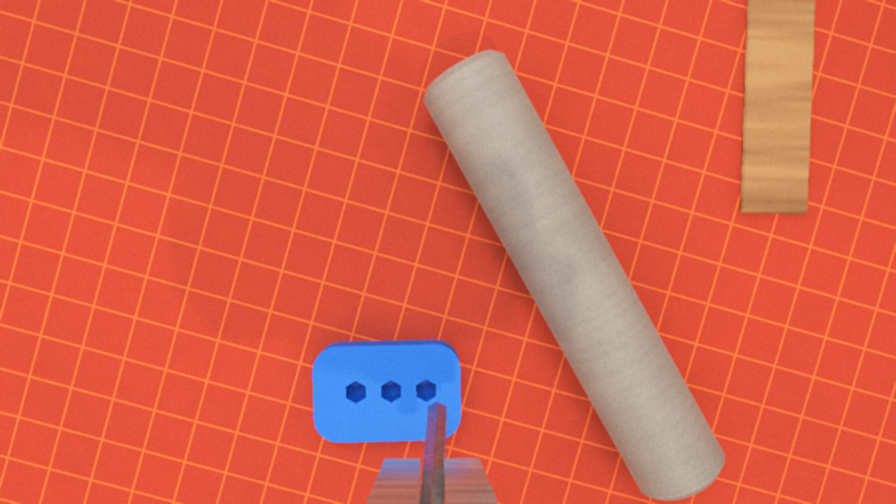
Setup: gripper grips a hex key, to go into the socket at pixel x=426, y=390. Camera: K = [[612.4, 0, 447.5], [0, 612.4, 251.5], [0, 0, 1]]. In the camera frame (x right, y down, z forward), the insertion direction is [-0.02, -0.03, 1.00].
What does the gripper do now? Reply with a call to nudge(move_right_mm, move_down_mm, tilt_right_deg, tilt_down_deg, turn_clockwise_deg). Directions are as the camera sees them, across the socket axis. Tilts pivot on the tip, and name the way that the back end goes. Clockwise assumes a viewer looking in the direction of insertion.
nudge(-2.8, -2.5, 2, -15, 0)
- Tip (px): (437, 410)
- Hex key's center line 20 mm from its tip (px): (434, 460)
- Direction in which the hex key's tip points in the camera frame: [0.02, -0.29, 0.96]
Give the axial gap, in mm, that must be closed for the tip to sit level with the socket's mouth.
Can't tell exactly from nearly end-on: about 6 to 23 mm. A side view would settle it.
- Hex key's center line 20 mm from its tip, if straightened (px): (437, 437)
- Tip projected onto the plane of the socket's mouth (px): (437, 400)
